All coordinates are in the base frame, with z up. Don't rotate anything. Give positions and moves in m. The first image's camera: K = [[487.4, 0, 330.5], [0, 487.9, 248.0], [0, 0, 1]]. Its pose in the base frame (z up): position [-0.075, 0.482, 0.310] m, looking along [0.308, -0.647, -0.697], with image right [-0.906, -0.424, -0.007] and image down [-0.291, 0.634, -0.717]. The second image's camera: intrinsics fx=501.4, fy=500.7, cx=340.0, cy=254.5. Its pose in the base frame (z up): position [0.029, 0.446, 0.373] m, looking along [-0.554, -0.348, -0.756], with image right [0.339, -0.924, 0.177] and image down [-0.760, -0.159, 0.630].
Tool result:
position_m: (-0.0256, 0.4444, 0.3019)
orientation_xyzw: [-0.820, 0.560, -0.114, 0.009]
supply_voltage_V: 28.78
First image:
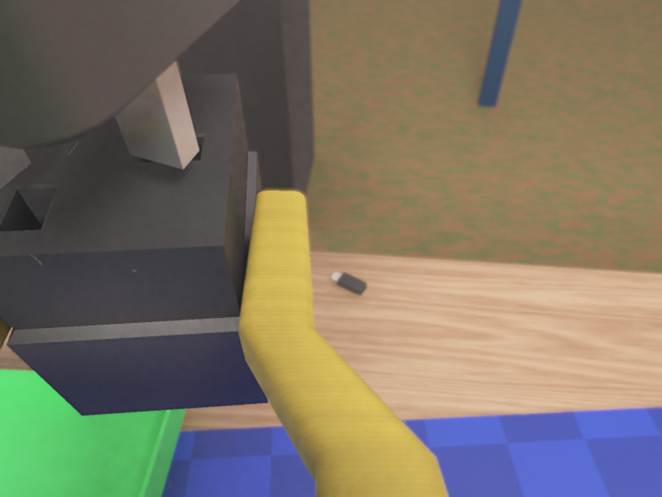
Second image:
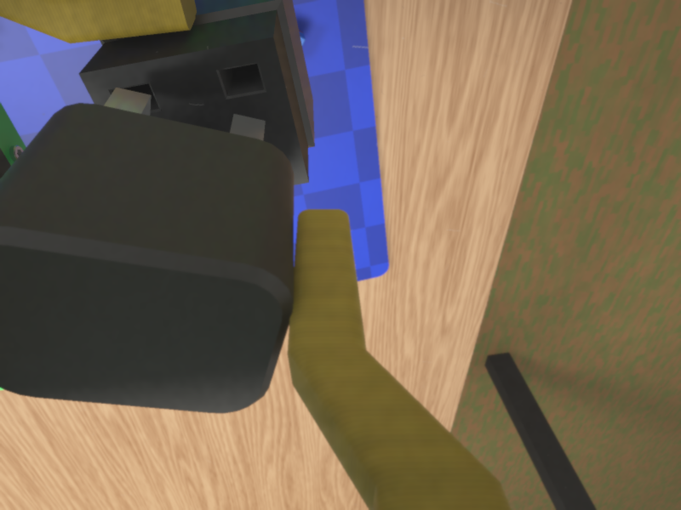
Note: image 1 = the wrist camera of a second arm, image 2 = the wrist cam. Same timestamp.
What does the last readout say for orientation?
[-0.820, 0.560, -0.114, 0.009]
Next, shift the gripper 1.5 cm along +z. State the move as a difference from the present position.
(0.0000, 0.0000, 0.0150)
